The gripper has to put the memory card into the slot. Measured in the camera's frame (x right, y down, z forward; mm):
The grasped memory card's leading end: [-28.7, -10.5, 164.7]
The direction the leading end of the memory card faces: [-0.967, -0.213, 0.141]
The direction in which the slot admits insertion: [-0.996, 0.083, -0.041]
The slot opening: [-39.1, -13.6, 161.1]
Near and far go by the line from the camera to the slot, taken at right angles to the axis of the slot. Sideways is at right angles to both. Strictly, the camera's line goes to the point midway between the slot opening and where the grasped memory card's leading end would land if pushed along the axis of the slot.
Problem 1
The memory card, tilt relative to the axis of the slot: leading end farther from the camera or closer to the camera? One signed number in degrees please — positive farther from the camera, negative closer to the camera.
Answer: +12
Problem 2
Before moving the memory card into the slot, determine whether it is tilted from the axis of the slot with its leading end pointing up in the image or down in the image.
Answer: up
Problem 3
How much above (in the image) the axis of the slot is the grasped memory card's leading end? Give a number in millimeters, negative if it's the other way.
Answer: -4.3
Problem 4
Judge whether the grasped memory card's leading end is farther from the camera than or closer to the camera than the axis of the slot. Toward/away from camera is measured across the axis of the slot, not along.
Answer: farther
